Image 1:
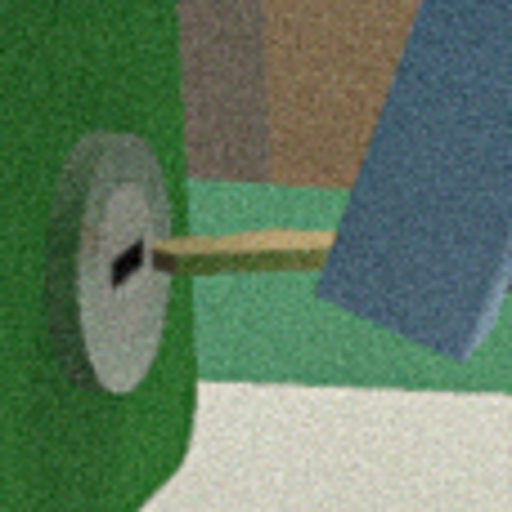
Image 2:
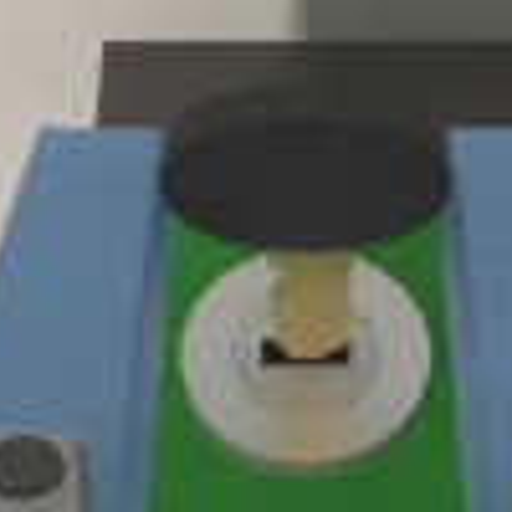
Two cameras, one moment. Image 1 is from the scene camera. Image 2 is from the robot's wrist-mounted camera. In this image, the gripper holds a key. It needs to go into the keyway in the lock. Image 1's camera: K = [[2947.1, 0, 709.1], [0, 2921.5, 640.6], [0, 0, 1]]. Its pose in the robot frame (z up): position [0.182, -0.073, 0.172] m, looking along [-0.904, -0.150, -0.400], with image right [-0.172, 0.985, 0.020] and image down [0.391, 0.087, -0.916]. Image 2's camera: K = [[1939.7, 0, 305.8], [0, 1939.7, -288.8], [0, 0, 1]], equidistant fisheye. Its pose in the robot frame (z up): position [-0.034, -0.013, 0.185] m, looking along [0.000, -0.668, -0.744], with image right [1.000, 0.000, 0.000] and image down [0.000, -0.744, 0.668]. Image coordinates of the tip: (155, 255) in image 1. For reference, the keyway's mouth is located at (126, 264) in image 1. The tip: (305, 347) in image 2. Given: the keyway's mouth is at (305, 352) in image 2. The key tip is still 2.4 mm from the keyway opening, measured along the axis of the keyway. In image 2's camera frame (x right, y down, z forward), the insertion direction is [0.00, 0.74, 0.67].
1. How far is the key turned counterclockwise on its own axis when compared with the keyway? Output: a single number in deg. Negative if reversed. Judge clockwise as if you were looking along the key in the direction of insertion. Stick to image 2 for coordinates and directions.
0
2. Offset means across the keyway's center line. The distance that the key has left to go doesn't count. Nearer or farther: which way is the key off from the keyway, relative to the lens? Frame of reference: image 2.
Nearer
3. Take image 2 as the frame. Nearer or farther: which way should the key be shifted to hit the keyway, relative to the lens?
Farther
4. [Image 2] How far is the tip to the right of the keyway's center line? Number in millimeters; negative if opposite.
0.0
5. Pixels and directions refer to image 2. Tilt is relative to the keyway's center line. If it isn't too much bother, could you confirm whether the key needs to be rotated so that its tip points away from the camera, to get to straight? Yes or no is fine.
No
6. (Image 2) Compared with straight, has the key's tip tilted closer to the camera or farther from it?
Farther from the camera.
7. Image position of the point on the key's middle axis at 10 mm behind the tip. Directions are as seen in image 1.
(275, 250)
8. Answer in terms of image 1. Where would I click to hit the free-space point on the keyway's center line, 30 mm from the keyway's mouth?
(493, 289)
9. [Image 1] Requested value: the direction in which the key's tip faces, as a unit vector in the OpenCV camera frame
[-0.98, 0.01, 0.20]
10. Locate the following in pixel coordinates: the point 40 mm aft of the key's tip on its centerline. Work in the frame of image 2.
(306, 106)
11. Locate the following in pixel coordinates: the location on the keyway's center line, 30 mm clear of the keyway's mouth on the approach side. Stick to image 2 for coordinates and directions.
(305, 147)
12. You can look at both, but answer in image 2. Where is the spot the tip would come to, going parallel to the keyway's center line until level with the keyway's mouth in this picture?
(305, 361)
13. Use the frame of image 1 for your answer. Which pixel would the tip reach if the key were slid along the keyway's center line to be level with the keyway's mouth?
(126, 253)
